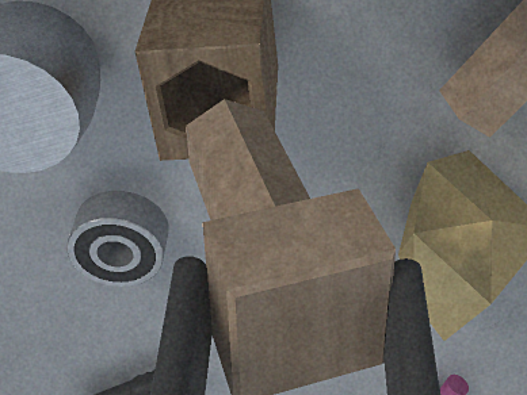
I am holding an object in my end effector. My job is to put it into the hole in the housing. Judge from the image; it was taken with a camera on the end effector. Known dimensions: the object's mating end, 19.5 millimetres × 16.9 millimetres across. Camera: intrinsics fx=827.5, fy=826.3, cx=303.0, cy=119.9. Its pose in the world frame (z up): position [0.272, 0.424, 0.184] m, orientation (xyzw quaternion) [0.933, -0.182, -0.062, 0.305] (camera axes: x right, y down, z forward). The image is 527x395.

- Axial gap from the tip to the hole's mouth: 0.5 cm
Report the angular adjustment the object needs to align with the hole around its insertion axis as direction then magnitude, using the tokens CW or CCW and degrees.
CCW 4.9
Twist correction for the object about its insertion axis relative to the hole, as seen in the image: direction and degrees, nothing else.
counterclockwise 4.9°
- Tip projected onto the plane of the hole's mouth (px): (228, 122)
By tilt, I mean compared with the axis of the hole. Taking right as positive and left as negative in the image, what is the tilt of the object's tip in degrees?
-18.6°
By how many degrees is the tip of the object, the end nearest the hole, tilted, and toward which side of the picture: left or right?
18.6° to the left
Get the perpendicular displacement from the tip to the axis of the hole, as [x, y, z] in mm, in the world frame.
[-2.4, 5.8, 0.0]
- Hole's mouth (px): (207, 106)
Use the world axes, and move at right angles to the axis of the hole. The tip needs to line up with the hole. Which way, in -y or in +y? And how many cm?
0.6 cm +y
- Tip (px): (226, 137)
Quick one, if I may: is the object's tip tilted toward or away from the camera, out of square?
Away
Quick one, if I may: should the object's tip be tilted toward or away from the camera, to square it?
Toward
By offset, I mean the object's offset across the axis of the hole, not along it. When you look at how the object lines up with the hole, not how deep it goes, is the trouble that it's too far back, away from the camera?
Yes
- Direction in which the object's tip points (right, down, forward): [-0.32, -0.55, 0.77]
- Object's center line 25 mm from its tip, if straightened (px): (216, 217)
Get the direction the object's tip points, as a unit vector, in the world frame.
[-0.31, 0.11, -0.94]
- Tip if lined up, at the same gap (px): (204, 120)
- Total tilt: 19.1°
